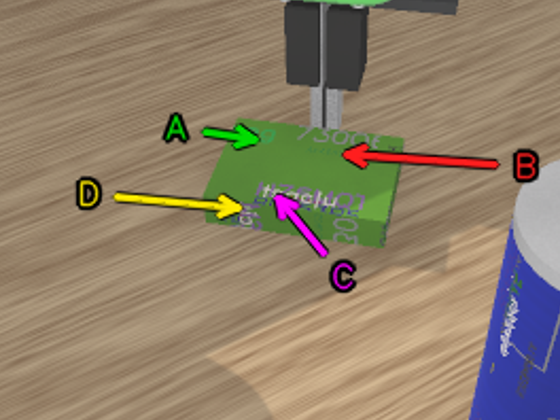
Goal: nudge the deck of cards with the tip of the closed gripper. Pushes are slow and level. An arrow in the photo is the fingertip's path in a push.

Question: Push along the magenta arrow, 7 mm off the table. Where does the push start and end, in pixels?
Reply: From (323, 253) to (278, 198)

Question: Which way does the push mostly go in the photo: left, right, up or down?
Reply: up

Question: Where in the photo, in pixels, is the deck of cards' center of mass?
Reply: (306, 179)

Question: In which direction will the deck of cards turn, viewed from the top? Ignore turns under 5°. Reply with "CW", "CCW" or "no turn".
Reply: CW
